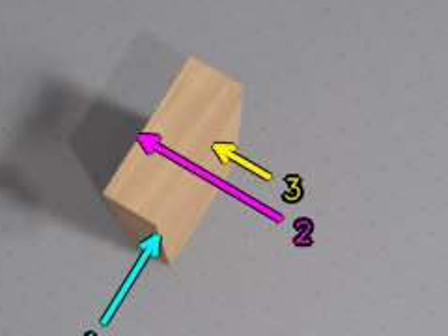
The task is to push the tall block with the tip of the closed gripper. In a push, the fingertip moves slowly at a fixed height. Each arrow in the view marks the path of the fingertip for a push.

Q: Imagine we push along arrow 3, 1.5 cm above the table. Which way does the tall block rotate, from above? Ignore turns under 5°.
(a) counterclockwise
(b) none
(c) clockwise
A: a
